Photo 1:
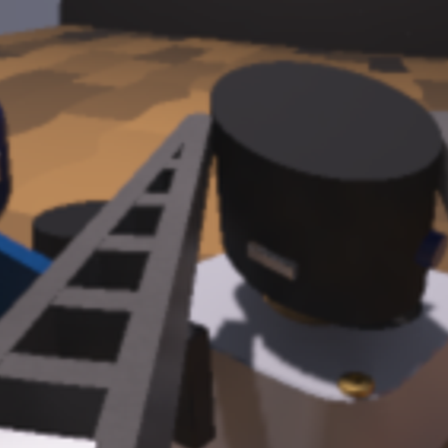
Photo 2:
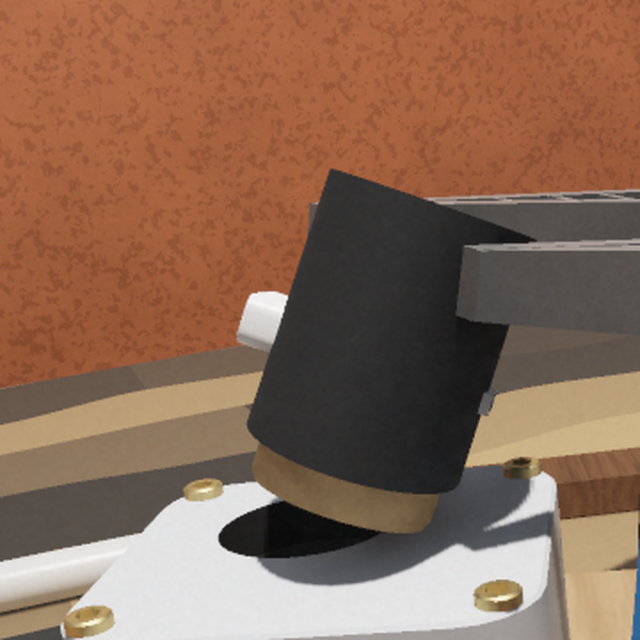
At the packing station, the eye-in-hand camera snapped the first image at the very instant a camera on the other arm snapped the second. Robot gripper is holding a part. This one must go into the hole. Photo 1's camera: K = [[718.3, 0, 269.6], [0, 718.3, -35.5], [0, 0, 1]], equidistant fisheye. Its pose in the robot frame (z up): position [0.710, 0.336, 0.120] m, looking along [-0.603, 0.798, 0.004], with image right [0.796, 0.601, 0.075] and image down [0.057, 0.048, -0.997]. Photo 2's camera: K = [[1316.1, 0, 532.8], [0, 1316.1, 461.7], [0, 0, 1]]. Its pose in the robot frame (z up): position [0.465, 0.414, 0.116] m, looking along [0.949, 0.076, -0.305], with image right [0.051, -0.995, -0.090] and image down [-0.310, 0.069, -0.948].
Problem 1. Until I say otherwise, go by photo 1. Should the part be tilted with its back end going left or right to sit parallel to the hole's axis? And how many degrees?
Right, 3°
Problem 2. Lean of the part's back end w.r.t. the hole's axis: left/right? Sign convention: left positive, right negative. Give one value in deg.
+3
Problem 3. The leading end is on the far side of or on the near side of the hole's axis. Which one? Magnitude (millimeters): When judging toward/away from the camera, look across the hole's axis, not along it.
Near side, 2.7 mm
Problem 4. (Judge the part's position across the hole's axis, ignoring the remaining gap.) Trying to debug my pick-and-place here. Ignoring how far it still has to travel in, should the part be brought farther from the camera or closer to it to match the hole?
Farther
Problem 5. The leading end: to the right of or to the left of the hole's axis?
Left
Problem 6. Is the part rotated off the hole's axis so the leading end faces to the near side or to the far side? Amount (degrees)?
Far side, 25°
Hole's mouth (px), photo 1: (361, 301)
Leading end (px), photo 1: (320, 278)
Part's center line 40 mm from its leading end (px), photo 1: (321, 129)
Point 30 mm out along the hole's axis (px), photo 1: (377, 169)
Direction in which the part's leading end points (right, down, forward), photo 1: [0.04, 0.91, 0.41]
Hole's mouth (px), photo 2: (308, 523)
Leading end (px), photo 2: (340, 500)
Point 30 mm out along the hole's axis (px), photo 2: (278, 325)
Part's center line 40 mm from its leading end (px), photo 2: (428, 228)
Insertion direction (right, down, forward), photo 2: [0.09, 0.95, 0.30]
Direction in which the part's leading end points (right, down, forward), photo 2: [-0.32, 0.94, 0.15]
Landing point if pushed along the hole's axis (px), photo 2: (345, 537)
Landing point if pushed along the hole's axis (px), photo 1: (317, 302)
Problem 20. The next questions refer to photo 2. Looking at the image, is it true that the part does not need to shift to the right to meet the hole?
Yes
